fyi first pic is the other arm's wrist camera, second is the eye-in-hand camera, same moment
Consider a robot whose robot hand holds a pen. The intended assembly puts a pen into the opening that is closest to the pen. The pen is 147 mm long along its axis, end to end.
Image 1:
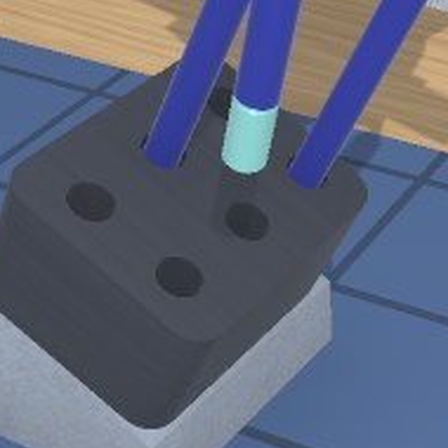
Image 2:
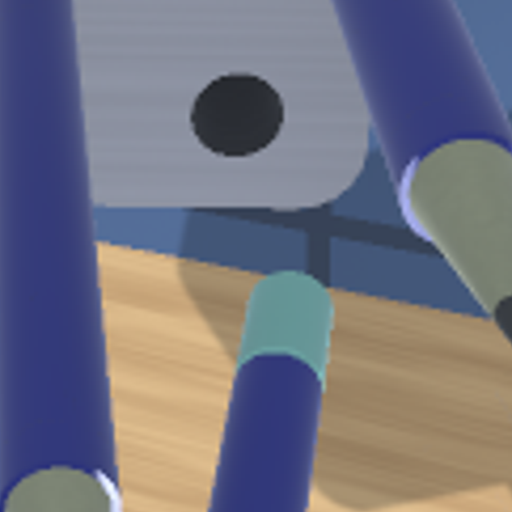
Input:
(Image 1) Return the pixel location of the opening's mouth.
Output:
[179, 277]
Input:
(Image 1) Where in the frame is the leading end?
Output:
[243, 161]
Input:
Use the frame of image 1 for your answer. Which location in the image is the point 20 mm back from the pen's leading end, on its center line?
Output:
[262, 69]
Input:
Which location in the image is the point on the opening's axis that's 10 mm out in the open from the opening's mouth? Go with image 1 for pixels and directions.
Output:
[194, 246]
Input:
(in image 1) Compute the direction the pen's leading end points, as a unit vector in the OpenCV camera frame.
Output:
[-0.25, 0.63, 0.73]
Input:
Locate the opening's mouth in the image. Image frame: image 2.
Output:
[237, 115]
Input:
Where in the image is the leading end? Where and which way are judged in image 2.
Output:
[291, 302]
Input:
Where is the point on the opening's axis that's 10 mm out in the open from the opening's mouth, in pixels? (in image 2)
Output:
[247, 159]
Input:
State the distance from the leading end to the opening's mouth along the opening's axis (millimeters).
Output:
36.8 mm
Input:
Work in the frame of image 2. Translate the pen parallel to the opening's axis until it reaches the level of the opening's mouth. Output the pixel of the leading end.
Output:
[249, 122]
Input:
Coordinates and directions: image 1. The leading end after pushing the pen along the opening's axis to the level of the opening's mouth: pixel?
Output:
[182, 283]
